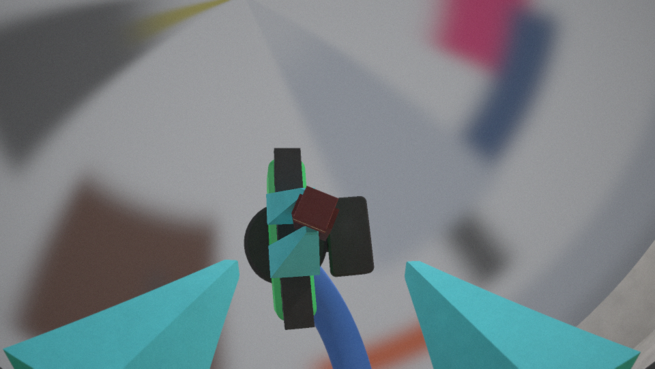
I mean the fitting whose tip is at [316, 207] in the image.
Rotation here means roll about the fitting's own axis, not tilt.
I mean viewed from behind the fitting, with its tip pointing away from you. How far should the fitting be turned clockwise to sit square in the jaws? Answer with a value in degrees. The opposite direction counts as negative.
27
